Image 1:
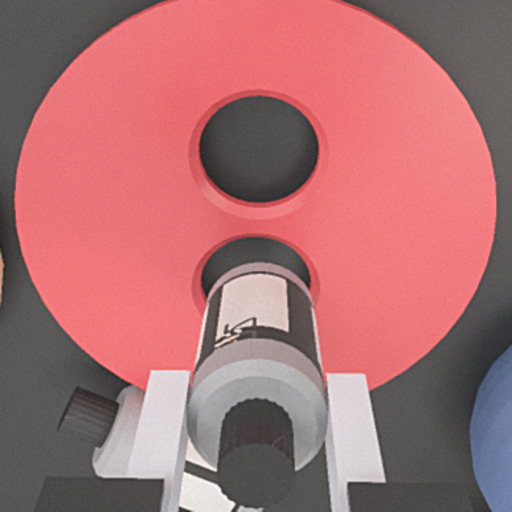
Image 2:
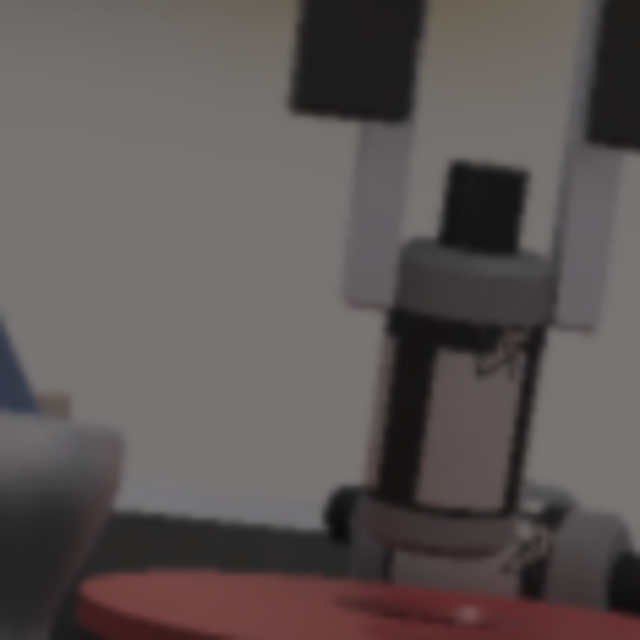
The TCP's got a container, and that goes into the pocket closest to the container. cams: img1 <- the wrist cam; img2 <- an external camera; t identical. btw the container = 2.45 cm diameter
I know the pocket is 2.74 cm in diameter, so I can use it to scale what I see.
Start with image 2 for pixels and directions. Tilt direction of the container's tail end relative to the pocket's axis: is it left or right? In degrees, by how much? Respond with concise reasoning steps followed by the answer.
Leading end at [434, 541]
50 mm back along its center line: [482, 214]
If it were straight, that would be at [474, 211]
The difference has a component of 8.1 px right
At about 6.66 px/mm, that's 8.1 / 6.66 = 1.2 mm
Its tail end leans asin(1.2 / 50) = 1° that way, so its leading end points left
Answer: 1 deg right
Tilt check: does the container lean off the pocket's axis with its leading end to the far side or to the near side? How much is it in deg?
8 deg to the far side
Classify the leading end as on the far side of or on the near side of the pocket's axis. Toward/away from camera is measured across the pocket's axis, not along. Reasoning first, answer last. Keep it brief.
Image 2: leading end at [434, 541], pocket at [431, 612]
Image 1: leading end at [260, 308], pocket at [255, 289]
Let g be the gap along the axis, d the offset away from image 2's camera, and s the offset to the right in image 2
s ≈ -0.8 mm
In image 2 it looks 10.8 mm out along the axis: 0.99 g + 0.1 d = 10.8
In image 1 it looks 4.3 mm out along the axis: 0.55 g + 0.82 d - 0.12 s = 4.3
Solving: g = 11.1 mm, d = -2.3 mm
Answer: near side
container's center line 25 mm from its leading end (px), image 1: [258, 366]
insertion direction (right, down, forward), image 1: [0.00, -0.44, 0.90]
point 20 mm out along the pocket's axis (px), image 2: [446, 484]
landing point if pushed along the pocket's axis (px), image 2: [426, 613]
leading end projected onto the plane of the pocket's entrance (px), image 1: [260, 281]
